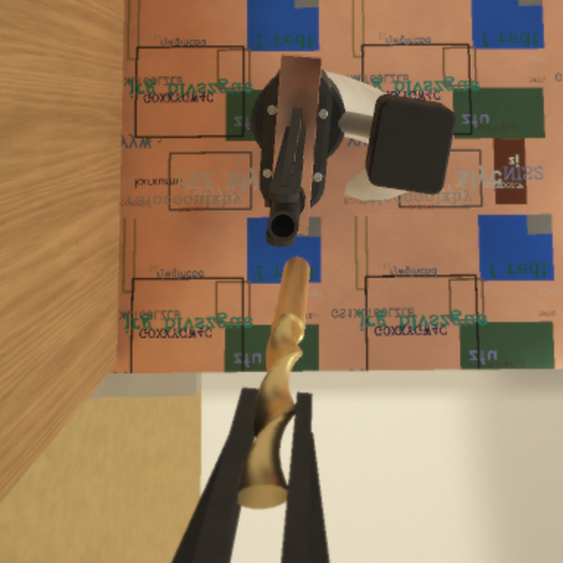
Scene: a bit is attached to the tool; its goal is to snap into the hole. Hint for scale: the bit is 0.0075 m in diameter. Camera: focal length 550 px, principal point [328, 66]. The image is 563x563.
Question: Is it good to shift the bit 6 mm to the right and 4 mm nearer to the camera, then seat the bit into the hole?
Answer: Not yet. That move goes the wrong way. Swing the bit's tail end 6° further from the camera, pivoting on its leading end. Move the bit 6 mm to the left and 4 mm nearer to the camera. Then push it straight in.
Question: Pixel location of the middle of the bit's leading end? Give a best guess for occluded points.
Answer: [297, 268]
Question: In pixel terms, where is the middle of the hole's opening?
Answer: [283, 226]
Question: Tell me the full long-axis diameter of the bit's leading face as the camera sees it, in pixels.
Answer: 20 px
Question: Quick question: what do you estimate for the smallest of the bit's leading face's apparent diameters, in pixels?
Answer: 20 px
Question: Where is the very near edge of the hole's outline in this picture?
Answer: [284, 214]
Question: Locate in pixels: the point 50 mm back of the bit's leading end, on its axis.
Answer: [283, 360]
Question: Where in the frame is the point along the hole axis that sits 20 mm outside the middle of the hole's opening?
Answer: [278, 252]
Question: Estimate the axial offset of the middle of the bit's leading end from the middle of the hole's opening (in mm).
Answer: 20 mm
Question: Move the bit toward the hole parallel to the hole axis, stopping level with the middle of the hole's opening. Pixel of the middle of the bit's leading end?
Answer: [299, 239]
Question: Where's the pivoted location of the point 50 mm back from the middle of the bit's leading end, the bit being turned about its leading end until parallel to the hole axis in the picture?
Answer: [287, 384]
